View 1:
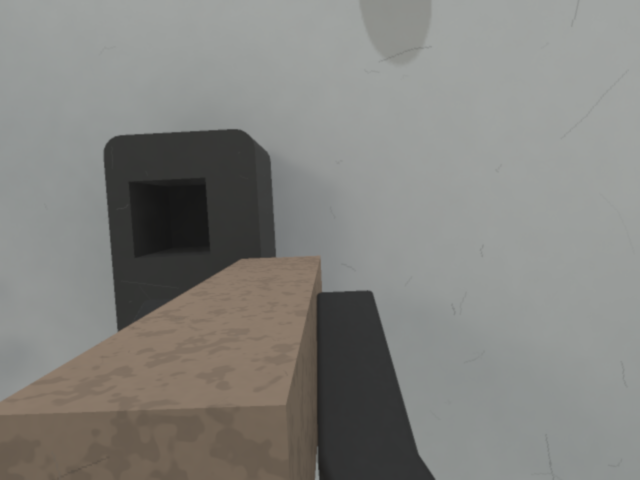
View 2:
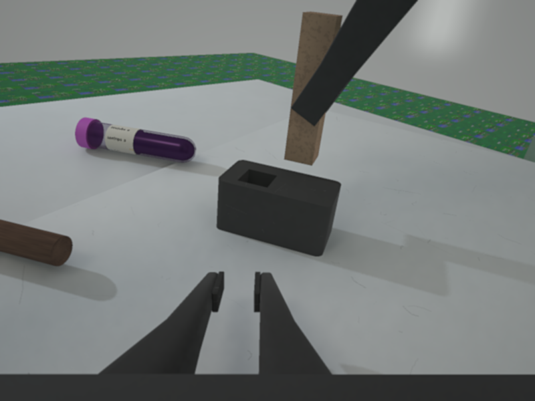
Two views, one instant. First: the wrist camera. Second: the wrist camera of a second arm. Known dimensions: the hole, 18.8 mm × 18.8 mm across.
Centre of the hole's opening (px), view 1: (169, 218)
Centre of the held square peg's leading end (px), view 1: (283, 296)
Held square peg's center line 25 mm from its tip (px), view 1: (268, 322)
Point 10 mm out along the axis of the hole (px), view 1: (155, 219)
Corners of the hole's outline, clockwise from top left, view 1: (128, 181), (205, 177), (210, 254), (134, 258)
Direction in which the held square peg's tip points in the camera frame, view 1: [0.02, -0.07, 1.00]
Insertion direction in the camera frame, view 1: [0.01, -0.07, 1.00]
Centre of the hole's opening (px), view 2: (257, 177)
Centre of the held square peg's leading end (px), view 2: (301, 157)
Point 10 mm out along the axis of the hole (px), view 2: (259, 162)
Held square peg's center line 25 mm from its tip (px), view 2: (307, 119)
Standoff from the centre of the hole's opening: 7.8 mm
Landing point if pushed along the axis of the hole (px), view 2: (299, 168)
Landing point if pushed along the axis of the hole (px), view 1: (285, 290)
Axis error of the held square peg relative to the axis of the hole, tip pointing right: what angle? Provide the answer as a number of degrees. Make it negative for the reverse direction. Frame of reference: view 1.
1
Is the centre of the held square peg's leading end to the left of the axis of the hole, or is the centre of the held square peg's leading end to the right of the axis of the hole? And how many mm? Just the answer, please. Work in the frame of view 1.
28.3 mm right
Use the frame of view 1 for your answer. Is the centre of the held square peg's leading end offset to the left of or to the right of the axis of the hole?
Right
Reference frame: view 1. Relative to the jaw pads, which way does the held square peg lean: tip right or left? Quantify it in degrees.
1° right
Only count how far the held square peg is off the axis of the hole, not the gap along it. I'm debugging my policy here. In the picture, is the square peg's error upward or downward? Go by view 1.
Downward
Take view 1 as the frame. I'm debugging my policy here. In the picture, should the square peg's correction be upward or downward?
Upward
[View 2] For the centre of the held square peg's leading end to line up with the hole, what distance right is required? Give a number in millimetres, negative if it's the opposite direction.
-25.4
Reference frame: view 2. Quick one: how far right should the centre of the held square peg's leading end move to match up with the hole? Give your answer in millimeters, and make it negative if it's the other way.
-25.4
